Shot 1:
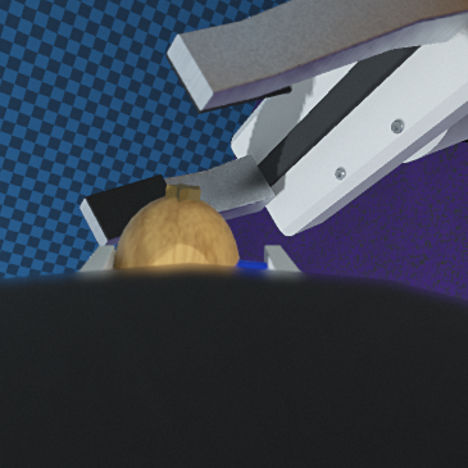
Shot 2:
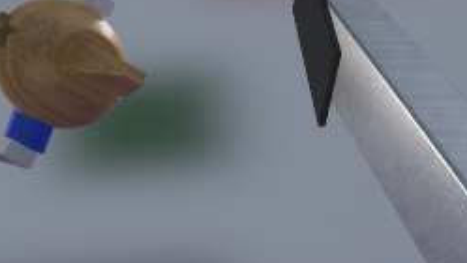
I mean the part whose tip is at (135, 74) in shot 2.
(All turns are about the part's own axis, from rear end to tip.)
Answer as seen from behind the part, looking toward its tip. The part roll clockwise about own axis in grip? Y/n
Yes

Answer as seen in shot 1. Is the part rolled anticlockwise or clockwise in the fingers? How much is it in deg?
Clockwise, 6.3°

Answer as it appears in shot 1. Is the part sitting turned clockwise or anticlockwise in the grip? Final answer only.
Clockwise

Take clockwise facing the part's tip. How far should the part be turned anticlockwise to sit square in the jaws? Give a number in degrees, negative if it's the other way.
-6.3
